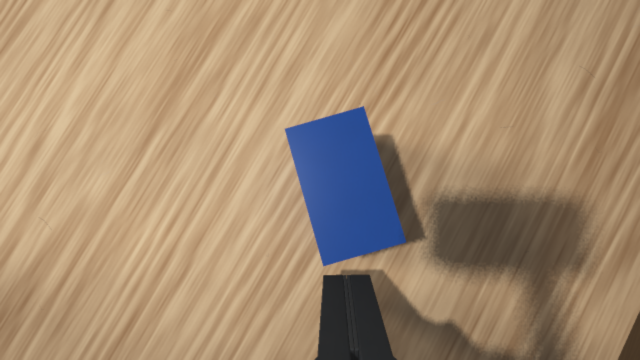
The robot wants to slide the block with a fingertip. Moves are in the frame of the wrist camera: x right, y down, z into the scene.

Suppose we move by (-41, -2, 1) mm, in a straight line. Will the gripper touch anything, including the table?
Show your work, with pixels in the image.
Path of the gripper's tip: (346, 288) to (263, 282)
Height above the table: 19 mm to 19 mm
Nothing is in the way.
Answer: No.

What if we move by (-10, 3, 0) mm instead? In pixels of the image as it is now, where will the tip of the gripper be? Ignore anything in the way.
(325, 294)

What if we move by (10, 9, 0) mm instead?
(365, 306)
